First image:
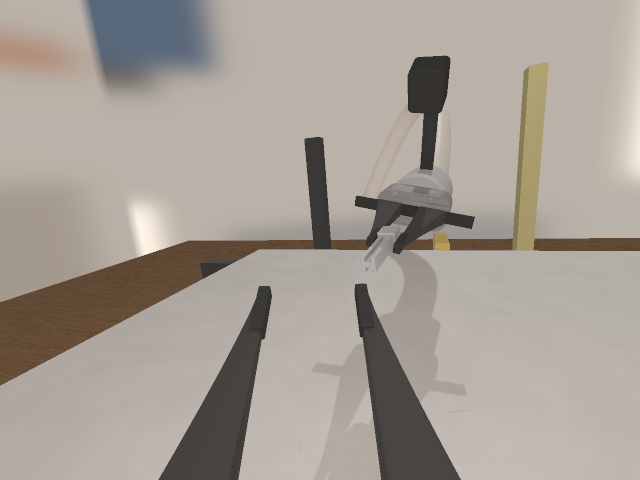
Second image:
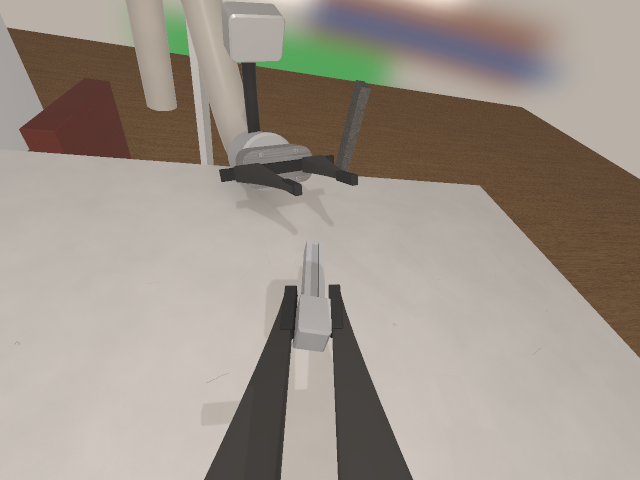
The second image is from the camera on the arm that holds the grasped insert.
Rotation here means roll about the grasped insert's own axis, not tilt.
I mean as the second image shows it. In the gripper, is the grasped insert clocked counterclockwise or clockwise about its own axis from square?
Clockwise
